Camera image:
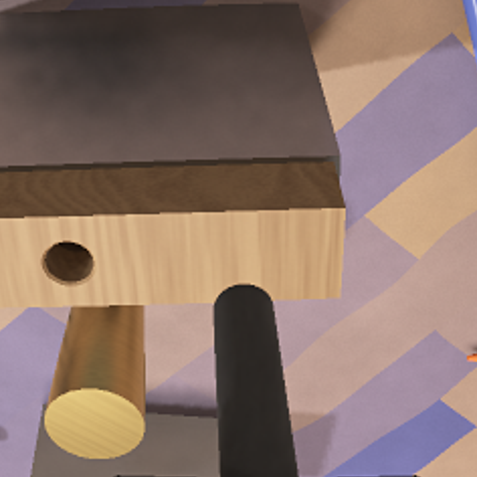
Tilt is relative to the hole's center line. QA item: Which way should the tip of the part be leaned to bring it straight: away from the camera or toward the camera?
The tip should be leaned 6° toward the camera.
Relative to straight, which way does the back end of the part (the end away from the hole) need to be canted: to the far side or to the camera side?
Far side
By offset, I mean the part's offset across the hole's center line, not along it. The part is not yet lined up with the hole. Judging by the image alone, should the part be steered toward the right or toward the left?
Toward the left
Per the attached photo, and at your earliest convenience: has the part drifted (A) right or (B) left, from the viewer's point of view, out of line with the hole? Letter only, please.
A
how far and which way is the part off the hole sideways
30 mm right
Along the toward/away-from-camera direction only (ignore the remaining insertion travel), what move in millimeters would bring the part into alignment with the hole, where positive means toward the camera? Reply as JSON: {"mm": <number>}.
{"mm": -23}
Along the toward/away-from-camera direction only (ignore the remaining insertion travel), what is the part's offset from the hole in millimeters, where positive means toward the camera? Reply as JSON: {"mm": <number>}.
{"mm": 23}
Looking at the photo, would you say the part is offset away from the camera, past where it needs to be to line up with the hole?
No
